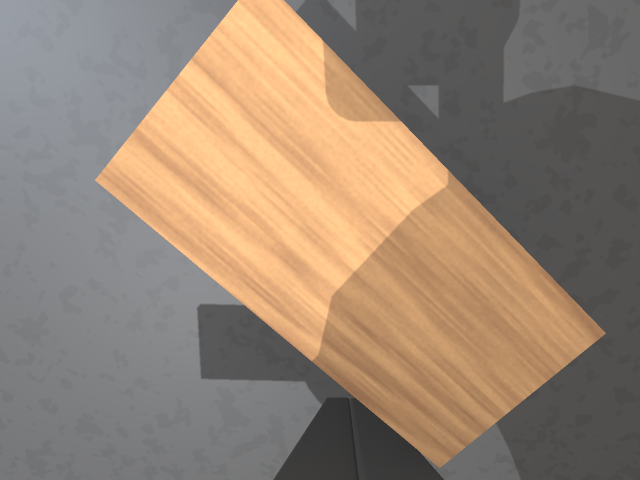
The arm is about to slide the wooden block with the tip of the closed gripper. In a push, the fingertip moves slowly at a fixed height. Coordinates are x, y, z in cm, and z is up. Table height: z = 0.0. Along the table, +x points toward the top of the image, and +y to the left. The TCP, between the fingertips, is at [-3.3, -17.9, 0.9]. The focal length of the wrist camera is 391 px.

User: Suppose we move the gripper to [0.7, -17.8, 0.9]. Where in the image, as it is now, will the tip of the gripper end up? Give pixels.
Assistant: [348, 270]

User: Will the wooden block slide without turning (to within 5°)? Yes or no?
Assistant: No

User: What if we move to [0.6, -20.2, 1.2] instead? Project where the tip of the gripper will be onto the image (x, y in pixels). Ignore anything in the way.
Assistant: [446, 276]
